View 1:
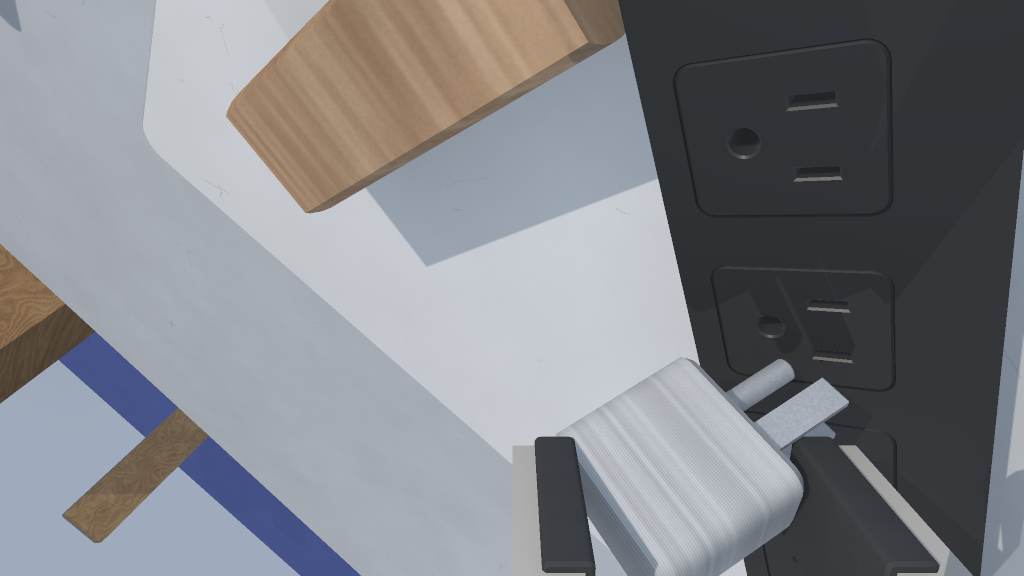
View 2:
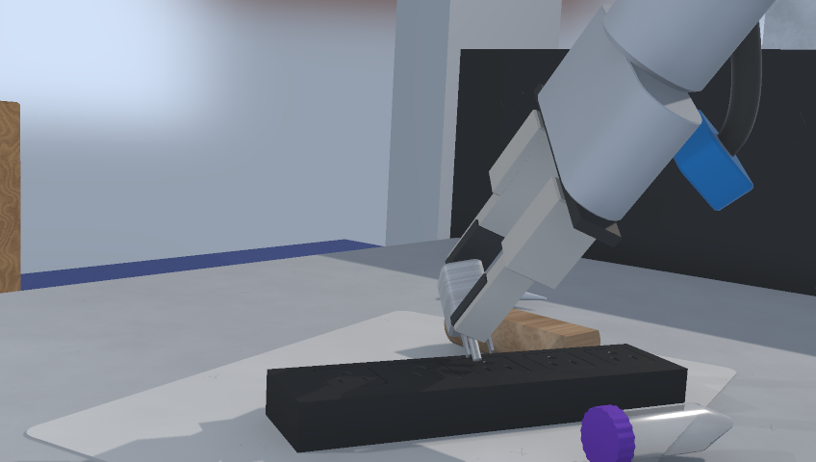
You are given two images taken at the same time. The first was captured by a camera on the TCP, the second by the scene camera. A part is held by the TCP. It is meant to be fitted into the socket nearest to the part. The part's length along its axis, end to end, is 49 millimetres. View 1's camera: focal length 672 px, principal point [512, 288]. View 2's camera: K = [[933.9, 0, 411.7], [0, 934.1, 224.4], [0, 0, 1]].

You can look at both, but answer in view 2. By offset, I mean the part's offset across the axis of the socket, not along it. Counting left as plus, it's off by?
8.0 mm

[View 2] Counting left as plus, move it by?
-8.0 mm

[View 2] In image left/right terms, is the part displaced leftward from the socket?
Yes

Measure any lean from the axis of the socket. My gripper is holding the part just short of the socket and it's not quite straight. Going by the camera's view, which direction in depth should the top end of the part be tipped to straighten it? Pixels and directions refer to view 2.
Toward the camera

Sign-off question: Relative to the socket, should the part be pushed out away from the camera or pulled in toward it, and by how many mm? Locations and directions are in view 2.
Out away from the camera, 6.6 mm

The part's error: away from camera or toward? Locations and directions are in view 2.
Toward the camera.

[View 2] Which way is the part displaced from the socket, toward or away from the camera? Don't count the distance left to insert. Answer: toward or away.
toward

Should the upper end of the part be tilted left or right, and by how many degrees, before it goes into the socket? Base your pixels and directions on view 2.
Right, 17 degrees

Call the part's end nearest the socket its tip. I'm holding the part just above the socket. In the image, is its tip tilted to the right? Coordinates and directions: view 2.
Yes

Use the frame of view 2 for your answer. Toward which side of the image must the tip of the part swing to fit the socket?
Left
